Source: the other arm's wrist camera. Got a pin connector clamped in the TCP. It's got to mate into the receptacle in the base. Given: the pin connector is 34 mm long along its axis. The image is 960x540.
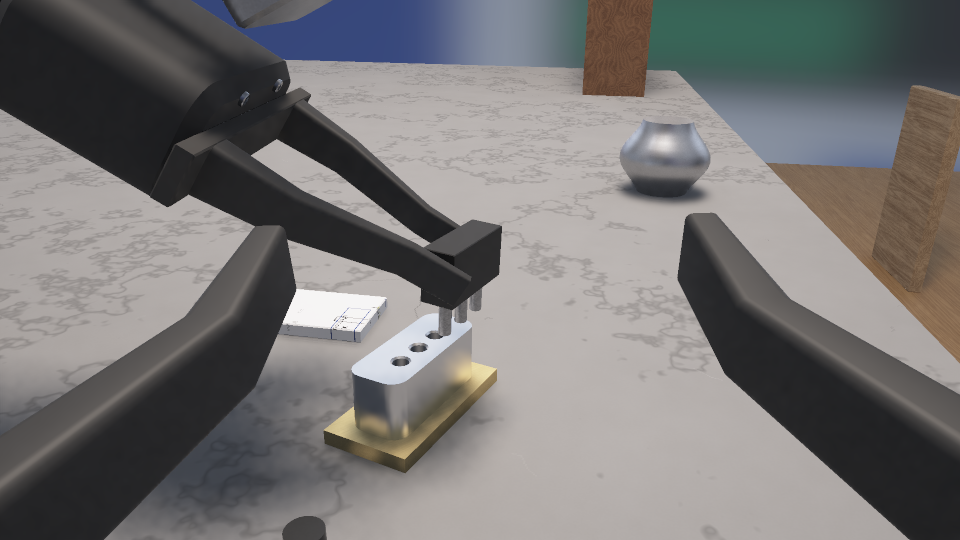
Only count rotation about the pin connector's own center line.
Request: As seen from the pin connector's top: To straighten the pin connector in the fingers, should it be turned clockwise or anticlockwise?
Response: Anticlockwise
